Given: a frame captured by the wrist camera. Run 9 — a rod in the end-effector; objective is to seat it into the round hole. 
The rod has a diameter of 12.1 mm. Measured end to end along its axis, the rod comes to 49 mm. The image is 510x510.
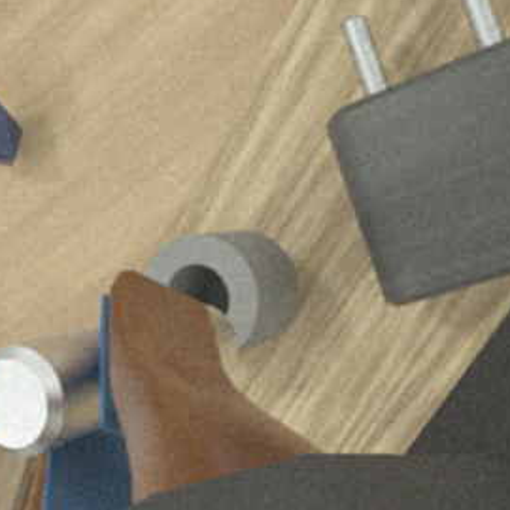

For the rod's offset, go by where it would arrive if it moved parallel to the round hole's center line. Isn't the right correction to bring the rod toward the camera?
No
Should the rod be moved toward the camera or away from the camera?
away from the camera
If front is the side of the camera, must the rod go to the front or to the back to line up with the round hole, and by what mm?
To the back, 9.5 mm.
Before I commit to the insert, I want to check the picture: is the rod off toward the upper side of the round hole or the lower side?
It's off toward the lower side in the picture.
